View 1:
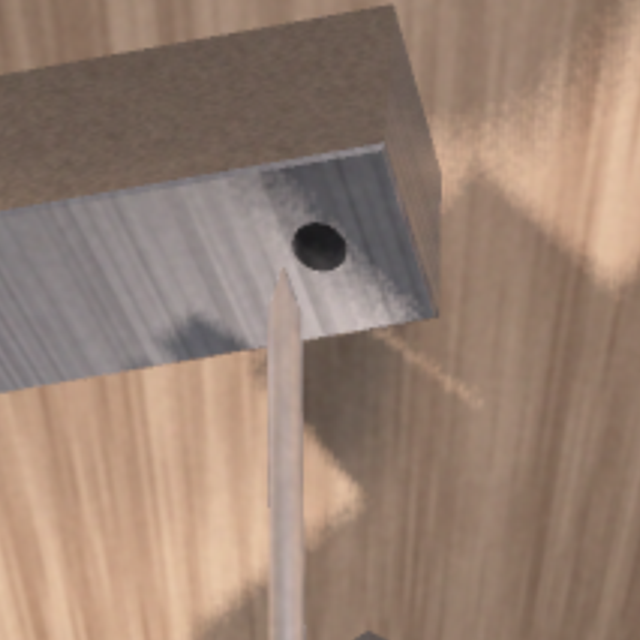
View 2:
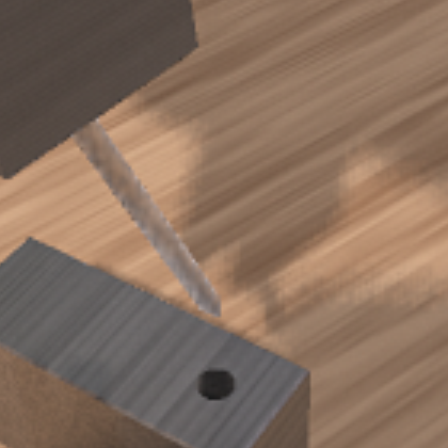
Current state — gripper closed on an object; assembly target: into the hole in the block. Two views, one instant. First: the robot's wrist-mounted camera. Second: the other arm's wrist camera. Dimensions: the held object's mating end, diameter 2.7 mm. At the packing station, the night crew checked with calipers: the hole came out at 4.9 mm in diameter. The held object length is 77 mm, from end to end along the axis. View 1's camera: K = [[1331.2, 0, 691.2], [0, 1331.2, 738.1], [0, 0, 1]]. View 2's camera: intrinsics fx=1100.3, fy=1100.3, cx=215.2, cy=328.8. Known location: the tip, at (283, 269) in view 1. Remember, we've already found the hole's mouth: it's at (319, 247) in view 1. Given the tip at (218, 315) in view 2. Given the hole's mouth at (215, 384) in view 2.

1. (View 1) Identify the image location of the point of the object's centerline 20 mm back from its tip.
(285, 479)

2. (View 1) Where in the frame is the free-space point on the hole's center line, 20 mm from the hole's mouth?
(304, 382)

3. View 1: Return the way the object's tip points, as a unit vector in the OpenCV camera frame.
[-0.10, -0.95, 0.30]

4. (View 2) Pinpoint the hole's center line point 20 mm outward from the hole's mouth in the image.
(205, 272)

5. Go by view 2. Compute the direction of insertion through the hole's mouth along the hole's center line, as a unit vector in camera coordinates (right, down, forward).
[0.05, 0.65, 0.76]

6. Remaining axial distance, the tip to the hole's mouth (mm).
9 mm

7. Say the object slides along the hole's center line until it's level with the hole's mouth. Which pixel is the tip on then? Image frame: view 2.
(222, 361)

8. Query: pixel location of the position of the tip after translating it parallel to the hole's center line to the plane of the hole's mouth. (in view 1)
(291, 215)

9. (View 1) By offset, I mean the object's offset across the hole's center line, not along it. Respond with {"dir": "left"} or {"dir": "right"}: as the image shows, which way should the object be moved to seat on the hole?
{"dir": "right"}

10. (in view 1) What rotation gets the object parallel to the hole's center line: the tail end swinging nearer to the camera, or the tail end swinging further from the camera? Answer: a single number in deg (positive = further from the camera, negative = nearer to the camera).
-20

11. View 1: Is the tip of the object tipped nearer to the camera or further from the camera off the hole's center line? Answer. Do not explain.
Nearer

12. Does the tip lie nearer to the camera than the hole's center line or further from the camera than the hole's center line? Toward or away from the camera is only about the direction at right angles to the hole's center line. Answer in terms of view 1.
Nearer
